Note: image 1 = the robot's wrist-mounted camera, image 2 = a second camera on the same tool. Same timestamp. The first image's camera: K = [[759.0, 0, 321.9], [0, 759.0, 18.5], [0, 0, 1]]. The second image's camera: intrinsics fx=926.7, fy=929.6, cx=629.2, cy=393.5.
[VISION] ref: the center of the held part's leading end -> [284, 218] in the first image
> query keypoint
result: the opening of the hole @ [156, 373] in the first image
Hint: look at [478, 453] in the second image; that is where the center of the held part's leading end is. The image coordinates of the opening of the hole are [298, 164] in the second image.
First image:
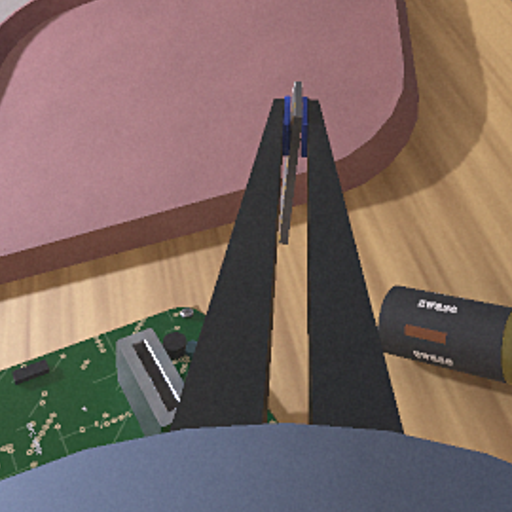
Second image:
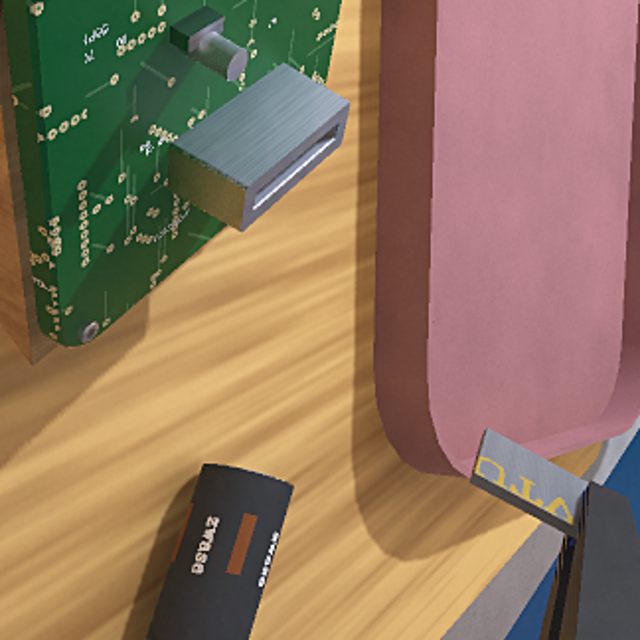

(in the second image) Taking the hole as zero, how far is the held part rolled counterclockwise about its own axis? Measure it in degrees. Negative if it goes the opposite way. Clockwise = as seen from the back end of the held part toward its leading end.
-33
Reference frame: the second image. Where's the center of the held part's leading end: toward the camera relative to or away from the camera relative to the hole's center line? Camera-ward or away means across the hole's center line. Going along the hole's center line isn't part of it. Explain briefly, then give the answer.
The second image: leading end at [478, 453], hole at [298, 164]
The first image: leading end at [284, 218], hole at [156, 373]
Let g be the gap along the axis, d the offset away from the second image's camera, and s the offset downward in the second image
s ≈ 29.4 mm
In the second image it looks 52.0 mm out along the axis: 0.95 g + 0.33 d - 0.03 s = 52.0
In the first image it looks 30.4 mm across the axis (right is positive): 0.45 d + 0.9 s = 30.4
Solving: g = 52.6 mm, d = 8.8 mm
Answer: away
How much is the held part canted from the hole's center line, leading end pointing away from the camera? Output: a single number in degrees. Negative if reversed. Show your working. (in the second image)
If it were straight, the held part would be seen about 88° from end-on
It's seen about 95° from end-on
Its back end leans 95 - 88 = 7° away from the camera, so its leading end points toward the camera
Answer: -7
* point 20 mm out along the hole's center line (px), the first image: [157, 315]
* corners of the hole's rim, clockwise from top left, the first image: [132, 344], [144, 340], [181, 405], [168, 411]
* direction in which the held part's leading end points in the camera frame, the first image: [-0.12, 0.96, 0.24]
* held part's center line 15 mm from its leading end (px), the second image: [546, 489]
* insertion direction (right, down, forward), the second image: [-0.86, -0.50, -0.08]
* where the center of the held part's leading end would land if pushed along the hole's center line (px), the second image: [229, 312]
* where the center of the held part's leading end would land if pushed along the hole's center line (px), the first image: [269, 379]
